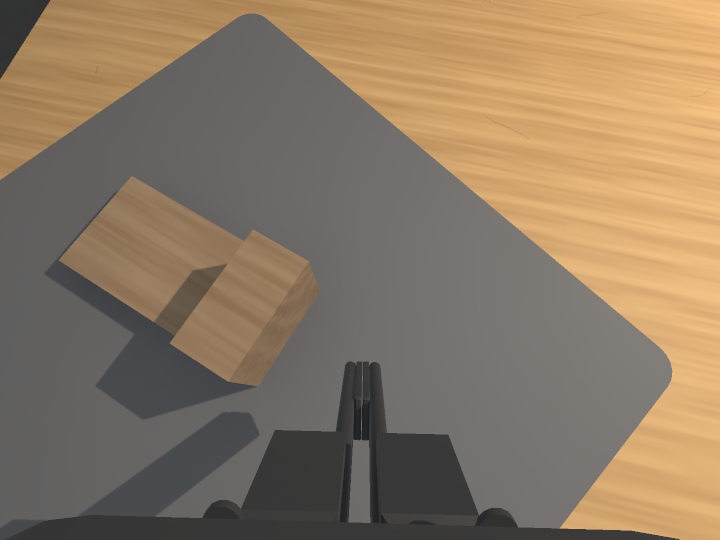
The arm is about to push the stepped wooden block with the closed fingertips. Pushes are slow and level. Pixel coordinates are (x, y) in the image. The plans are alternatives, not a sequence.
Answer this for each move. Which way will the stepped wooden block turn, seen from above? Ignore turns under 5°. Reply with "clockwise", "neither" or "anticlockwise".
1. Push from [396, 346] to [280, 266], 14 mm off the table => anticlockwise
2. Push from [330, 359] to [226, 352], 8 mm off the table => clockwise
